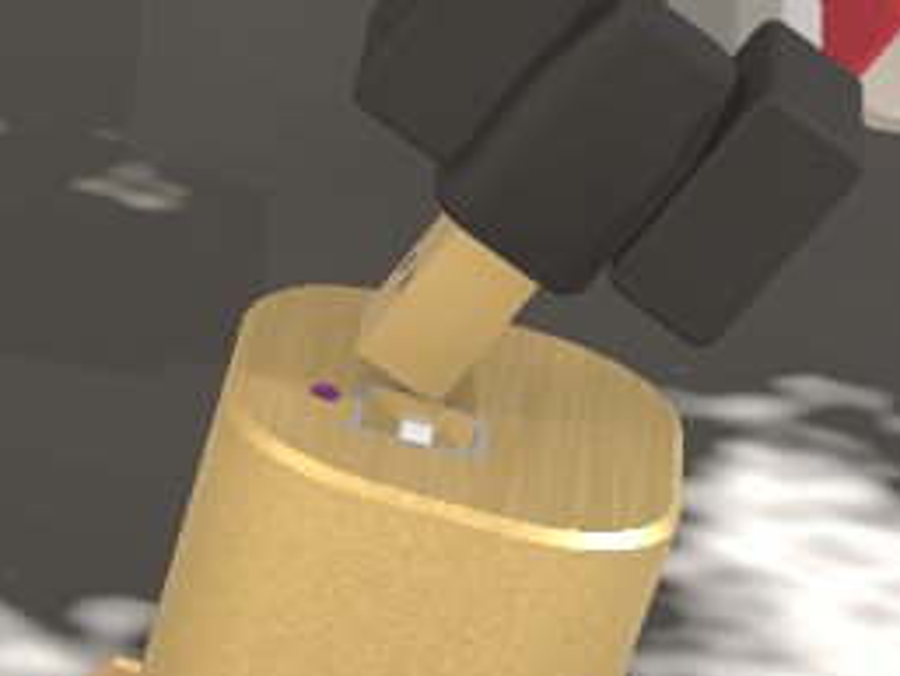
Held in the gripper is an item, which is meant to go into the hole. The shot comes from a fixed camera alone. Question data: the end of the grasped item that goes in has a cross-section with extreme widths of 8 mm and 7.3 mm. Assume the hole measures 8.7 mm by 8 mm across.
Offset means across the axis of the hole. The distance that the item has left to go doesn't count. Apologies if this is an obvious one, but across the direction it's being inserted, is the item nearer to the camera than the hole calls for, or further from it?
further
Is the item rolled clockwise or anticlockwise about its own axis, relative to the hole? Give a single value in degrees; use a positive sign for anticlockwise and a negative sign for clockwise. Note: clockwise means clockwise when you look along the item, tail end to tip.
1.1
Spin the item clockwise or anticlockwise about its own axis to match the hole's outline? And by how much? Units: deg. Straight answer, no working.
1.1 degrees clockwise
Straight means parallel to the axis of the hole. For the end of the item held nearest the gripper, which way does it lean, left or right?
right
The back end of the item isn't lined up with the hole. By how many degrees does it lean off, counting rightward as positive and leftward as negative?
+21.6°
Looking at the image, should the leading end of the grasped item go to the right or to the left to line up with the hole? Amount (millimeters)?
2.7 mm right
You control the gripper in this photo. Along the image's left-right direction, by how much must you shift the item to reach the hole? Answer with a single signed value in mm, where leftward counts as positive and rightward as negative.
-2.7 mm
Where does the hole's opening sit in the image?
(420, 420)
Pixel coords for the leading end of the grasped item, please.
(398, 361)
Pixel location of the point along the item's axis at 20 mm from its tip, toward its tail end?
(579, 146)
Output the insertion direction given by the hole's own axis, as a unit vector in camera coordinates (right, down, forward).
[-0.19, 0.84, 0.51]
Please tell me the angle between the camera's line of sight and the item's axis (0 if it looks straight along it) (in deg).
70.3
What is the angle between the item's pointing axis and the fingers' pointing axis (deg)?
90.0
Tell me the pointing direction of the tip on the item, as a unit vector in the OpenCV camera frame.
[-0.52, 0.66, 0.55]
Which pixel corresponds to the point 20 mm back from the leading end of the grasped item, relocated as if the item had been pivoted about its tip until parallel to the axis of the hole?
(481, 96)
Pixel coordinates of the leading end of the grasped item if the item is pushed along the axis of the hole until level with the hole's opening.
(392, 380)
